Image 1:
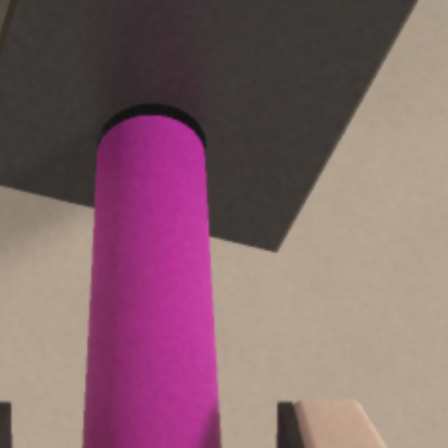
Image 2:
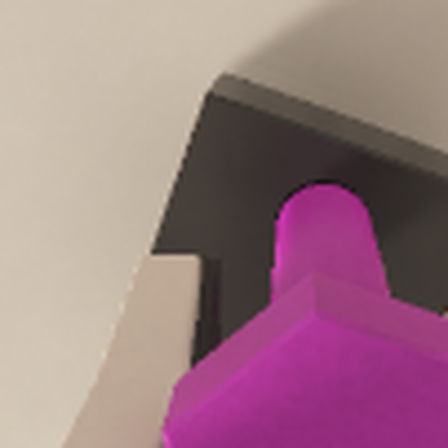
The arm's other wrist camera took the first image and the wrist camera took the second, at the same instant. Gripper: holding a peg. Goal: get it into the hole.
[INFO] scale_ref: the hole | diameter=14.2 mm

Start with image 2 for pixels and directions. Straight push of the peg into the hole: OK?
Yes. It's lined up and straight, so slide it straight in.
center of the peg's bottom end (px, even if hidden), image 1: [150, 154]
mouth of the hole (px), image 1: [151, 146]
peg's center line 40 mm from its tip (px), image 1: [151, 401]
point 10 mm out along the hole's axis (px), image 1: [152, 197]
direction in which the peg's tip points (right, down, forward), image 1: [0.00, -0.63, 0.78]
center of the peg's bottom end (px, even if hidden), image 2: [324, 228]
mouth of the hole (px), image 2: [322, 226]
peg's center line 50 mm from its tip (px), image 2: [334, 338]
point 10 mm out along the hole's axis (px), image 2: [324, 242]
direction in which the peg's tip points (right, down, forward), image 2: [-0.05, -0.39, 0.92]
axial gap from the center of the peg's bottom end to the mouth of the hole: 2 mm
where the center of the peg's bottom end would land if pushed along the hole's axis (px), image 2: [323, 226]
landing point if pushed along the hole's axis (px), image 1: [150, 146]
